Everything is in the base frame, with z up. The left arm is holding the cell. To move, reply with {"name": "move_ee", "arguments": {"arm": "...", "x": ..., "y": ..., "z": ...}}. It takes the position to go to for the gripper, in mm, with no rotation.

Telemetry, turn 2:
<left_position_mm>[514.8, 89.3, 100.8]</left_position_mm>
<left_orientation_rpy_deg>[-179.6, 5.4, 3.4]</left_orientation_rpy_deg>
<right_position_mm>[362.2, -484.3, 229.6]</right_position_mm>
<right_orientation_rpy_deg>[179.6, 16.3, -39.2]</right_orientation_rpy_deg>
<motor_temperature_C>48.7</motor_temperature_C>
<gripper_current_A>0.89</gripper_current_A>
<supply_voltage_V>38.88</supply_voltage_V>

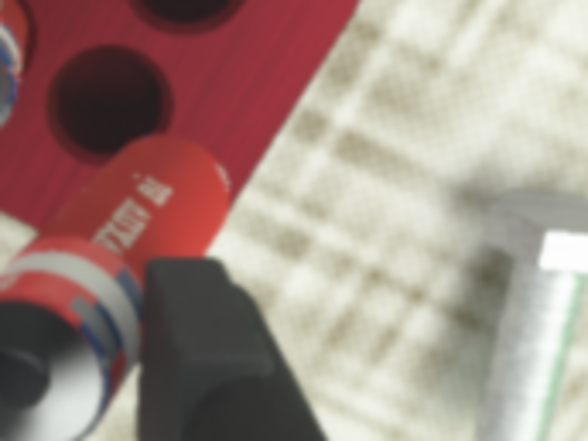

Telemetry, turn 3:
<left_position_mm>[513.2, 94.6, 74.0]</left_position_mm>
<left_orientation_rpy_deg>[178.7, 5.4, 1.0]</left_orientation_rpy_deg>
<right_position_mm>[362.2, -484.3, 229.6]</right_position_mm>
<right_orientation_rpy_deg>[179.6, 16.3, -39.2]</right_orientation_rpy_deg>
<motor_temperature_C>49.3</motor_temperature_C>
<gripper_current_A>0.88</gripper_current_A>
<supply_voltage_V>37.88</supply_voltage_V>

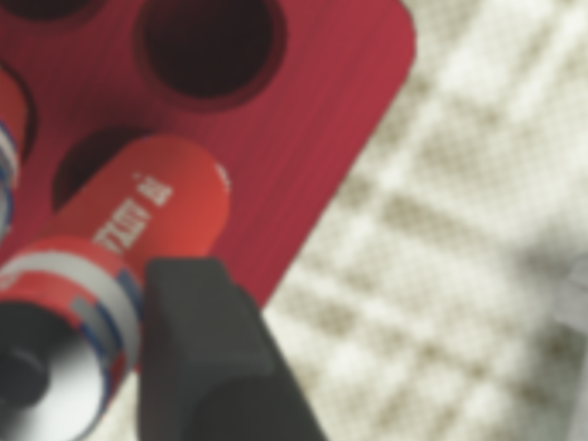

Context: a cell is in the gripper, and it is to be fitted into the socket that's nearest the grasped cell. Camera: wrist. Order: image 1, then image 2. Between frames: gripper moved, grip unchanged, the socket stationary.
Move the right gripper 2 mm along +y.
{"name": "move_ee", "arguments": {"arm": "right", "x": 362.2, "y": -482.3, "z": 229.6}}
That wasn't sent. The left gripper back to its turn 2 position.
{"name": "move_ee", "arguments": {"arm": "left", "x": 514.8, "y": 89.3, "z": 100.8}}
